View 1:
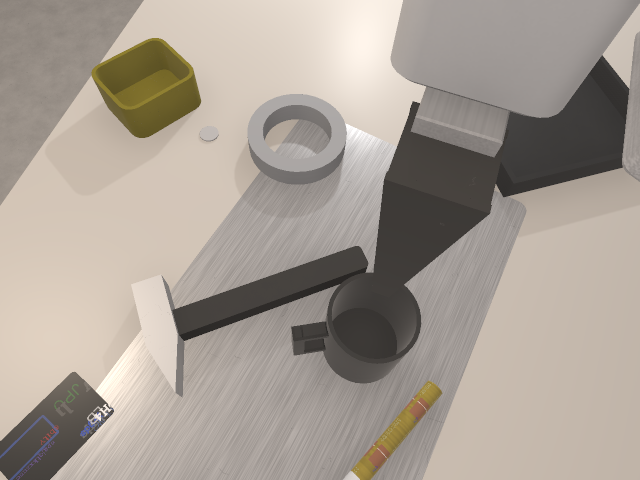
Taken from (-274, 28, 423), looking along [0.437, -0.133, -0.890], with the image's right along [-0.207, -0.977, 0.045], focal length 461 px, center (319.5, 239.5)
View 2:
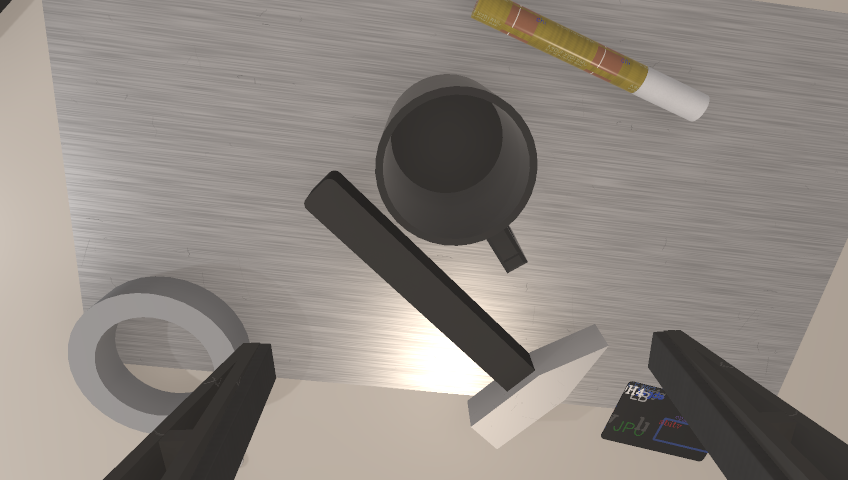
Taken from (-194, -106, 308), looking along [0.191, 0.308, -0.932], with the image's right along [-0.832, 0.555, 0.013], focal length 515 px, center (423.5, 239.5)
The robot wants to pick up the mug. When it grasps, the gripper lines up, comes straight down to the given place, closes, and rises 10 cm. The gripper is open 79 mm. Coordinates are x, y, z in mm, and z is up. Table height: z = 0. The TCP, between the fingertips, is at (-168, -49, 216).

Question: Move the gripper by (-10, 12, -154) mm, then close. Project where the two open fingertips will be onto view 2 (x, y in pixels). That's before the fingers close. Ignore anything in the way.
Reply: (386, 185) and (547, 180)

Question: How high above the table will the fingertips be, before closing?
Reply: 62 mm

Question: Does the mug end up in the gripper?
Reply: No.
